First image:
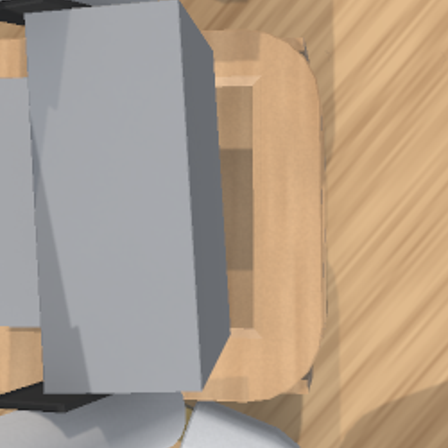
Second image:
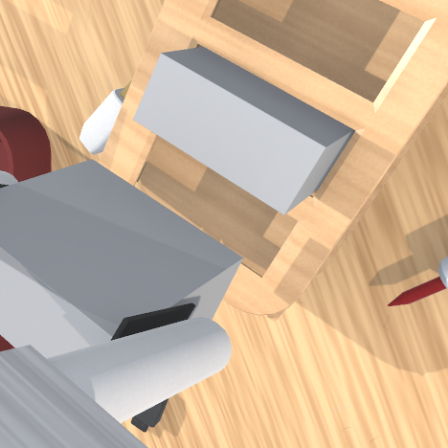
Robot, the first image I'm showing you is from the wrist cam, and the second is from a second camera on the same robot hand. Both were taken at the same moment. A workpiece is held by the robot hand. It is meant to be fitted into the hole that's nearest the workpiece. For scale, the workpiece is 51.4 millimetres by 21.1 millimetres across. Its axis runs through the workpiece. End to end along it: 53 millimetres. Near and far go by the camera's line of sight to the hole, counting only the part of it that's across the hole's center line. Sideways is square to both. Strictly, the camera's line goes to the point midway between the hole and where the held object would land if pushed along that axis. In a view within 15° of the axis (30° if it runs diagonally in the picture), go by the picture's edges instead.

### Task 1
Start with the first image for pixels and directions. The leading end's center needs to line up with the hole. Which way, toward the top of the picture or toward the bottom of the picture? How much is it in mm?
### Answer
0 mm
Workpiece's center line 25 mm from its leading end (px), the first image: (143, 195)
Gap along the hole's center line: 39 mm
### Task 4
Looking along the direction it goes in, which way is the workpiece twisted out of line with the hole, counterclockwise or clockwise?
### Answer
It's twisted 3° counterclockwise out of line.
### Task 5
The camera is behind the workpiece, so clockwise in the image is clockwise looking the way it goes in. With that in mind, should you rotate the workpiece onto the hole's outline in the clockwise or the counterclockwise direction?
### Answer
Rotate it in the clockwise direction.
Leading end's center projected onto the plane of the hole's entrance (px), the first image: (195, 204)
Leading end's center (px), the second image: (150, 236)
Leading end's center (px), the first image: (164, 194)
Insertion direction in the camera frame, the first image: [0.23, 0.10, 0.97]
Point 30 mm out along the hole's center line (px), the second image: (163, 230)
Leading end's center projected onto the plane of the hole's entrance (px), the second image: (209, 202)
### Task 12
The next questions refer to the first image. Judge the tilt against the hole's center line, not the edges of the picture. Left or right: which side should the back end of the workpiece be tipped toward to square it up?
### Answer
Left
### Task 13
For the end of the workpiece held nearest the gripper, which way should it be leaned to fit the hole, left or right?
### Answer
left
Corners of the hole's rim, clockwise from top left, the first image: (150, 87), (252, 84), (253, 328), (149, 326)
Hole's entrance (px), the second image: (207, 204)
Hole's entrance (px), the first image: (200, 205)
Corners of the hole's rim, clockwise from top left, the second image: (156, 132), (297, 221), (260, 278), (130, 189)
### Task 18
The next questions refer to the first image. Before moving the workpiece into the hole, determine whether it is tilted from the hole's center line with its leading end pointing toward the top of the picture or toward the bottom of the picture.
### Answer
Up
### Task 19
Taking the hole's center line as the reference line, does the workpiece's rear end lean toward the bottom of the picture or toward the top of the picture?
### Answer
Down
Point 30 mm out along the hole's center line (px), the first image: (178, 198)
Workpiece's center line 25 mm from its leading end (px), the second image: (94, 264)
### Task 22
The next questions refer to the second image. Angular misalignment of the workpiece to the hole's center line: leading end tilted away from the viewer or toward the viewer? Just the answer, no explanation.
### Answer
Toward
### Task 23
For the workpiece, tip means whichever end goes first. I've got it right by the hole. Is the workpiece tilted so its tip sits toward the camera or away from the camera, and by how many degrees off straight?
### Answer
Tip toward the camera, 4°
